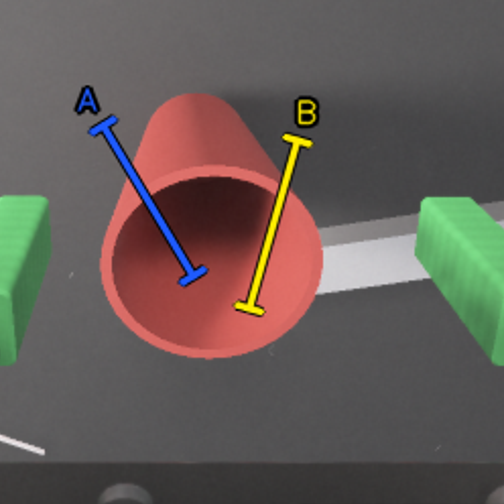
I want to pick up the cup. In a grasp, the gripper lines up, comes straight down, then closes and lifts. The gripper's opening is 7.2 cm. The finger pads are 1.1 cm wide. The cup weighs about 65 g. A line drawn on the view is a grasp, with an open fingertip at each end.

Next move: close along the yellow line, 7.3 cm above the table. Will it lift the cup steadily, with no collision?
No
